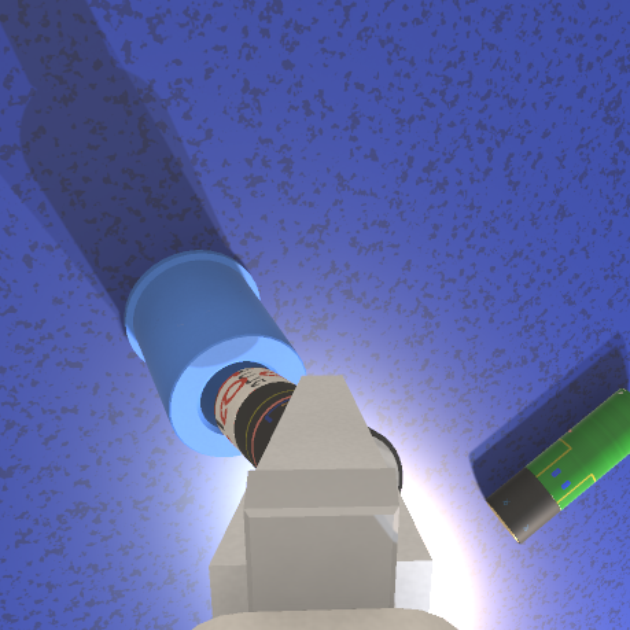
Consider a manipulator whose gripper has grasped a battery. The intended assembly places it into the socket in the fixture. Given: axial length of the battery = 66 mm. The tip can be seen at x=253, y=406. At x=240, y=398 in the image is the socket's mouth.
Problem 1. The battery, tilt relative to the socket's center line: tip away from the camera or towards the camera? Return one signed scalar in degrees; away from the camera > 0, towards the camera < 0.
+21
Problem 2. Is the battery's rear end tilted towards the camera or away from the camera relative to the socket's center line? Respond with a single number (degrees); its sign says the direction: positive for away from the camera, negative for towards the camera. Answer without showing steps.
-21
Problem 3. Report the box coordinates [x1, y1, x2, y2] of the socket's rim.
[201, 363, 278, 432]
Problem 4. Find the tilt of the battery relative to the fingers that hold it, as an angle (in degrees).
29°
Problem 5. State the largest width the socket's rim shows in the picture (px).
81 px
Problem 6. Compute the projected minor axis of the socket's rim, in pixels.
63 px
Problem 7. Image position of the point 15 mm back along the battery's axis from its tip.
x=270, y=419
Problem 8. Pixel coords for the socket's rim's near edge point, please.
x=224, y=369
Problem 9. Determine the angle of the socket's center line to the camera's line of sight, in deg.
37°
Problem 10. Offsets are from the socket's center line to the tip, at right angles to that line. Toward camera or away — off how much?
3.4 mm toward the camera.
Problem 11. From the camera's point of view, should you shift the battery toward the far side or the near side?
The far side
